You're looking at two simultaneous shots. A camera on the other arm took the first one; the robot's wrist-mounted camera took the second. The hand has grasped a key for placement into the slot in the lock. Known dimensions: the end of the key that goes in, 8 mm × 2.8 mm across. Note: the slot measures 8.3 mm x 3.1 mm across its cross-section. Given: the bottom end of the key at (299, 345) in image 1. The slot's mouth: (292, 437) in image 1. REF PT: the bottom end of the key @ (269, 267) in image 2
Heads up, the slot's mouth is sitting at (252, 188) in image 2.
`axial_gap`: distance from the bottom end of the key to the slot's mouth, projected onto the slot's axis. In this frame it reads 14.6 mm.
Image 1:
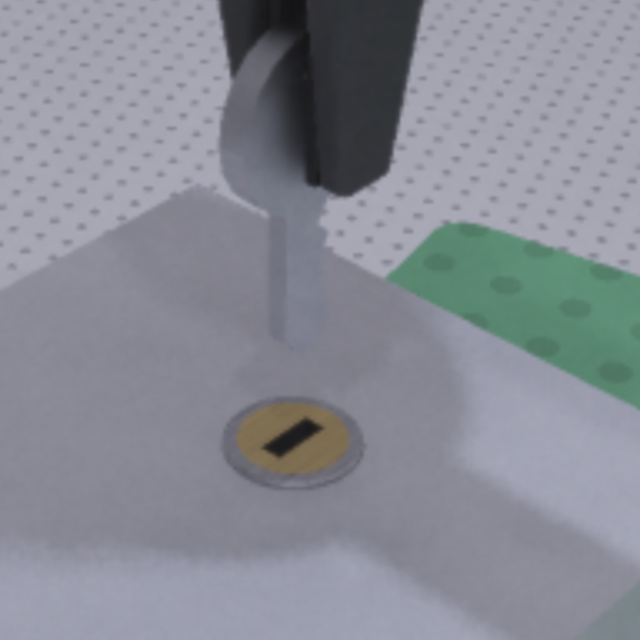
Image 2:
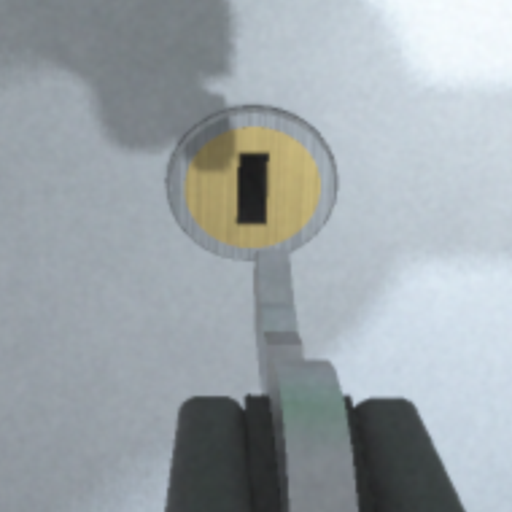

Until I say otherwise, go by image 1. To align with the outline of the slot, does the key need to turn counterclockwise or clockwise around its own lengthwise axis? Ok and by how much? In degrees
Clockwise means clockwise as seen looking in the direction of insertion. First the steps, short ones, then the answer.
Across its tip, its midline runs from (290, 340) to (308, 350)
Matched to the slot, that would run from (290, 340) to (308, 350)
So it's rolled about 0°
So: 0°
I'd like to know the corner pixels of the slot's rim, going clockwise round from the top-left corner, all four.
(260, 447), (306, 417), (324, 428), (279, 459)
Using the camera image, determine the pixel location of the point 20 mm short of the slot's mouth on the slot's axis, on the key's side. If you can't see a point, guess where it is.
(295, 305)
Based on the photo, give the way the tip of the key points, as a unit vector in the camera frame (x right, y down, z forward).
[0.00, 0.77, 0.64]
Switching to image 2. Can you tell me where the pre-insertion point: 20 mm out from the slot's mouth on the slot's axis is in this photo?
(265, 304)
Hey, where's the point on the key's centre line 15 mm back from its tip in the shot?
(283, 378)
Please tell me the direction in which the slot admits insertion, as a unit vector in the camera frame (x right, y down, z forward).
[0.00, -0.31, 0.95]
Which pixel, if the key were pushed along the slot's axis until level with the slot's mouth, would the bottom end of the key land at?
(259, 187)
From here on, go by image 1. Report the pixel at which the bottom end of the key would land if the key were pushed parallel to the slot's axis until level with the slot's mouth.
(297, 440)
